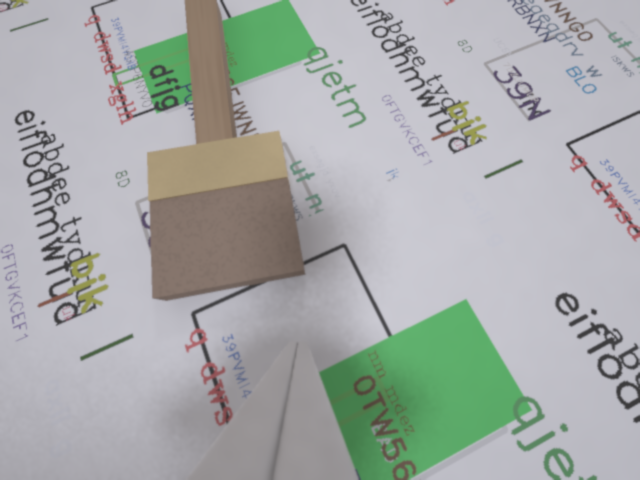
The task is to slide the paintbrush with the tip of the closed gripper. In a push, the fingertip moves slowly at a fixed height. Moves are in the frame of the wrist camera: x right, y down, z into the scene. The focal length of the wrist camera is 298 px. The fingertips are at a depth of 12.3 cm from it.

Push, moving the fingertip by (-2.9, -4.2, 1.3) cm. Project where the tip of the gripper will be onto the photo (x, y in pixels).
(236, 258)

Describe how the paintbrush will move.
It slides along with almost no turn.
